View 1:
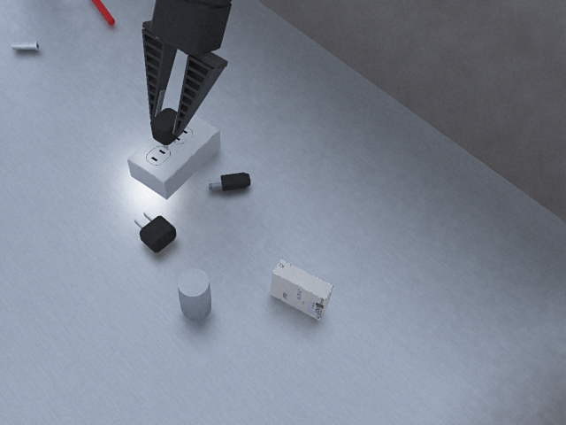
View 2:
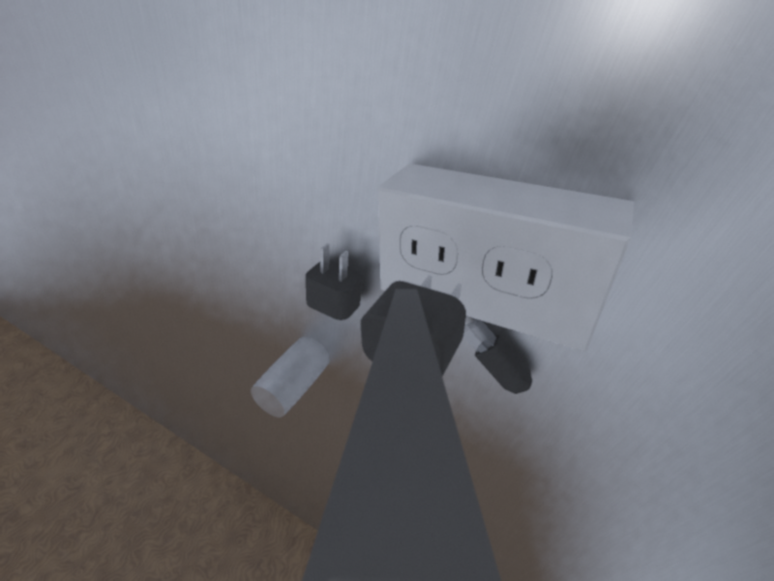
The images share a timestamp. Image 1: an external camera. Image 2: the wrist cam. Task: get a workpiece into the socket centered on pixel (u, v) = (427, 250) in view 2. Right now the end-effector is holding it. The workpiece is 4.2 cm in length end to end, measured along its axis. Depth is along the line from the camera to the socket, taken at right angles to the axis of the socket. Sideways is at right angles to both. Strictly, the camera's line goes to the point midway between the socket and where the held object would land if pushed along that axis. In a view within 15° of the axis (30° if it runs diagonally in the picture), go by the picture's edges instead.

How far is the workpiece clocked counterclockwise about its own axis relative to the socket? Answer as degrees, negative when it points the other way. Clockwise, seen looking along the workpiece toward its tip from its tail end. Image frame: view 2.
0
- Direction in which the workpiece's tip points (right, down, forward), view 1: [-0.06, 0.55, 0.83]
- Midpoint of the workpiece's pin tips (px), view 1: (169, 144)
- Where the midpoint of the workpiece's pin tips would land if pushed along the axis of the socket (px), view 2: (454, 271)
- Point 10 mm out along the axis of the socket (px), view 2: (418, 262)

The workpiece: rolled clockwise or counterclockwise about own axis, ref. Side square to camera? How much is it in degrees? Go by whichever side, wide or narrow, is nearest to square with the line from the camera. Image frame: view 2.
Counterclockwise, 24°
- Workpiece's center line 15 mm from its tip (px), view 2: (430, 306)
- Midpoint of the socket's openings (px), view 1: (158, 155)
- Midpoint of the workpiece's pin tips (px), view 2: (444, 285)
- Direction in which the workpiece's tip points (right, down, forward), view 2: [0.46, -0.53, 0.71]
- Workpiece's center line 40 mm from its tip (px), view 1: (166, 120)
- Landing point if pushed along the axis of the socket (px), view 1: (170, 151)

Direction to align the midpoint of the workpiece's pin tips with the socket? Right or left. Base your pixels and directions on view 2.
Left

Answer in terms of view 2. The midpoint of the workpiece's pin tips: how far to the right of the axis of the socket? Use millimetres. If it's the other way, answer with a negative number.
14.4
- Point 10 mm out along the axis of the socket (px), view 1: (157, 149)
